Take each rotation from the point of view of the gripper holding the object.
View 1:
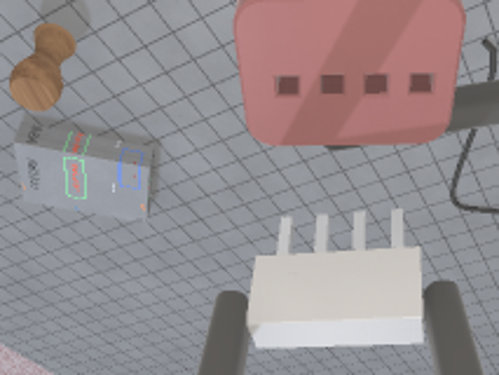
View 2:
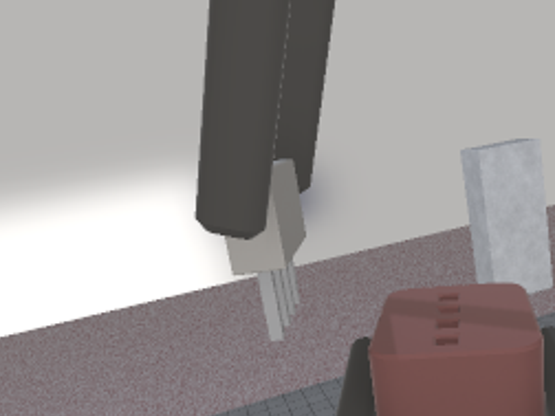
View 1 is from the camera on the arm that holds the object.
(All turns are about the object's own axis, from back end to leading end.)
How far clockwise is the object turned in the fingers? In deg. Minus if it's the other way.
-5

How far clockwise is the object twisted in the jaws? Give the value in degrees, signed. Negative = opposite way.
-5
